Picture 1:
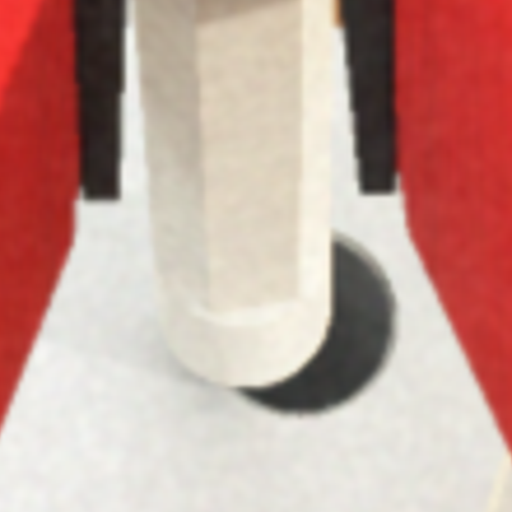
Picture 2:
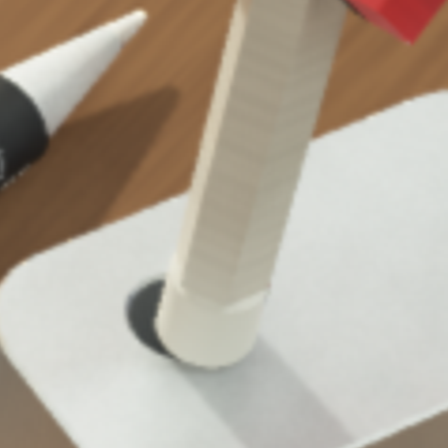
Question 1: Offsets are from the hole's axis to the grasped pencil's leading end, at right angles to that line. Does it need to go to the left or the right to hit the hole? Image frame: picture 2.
left
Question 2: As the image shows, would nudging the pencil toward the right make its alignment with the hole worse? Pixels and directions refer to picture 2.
Yes
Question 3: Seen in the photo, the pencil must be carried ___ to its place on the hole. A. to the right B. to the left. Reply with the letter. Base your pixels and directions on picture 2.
B
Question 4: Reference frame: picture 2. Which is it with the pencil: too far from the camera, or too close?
Too close to the camera, 1.8 mm.
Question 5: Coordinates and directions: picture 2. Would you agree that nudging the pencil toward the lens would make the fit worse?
Yes
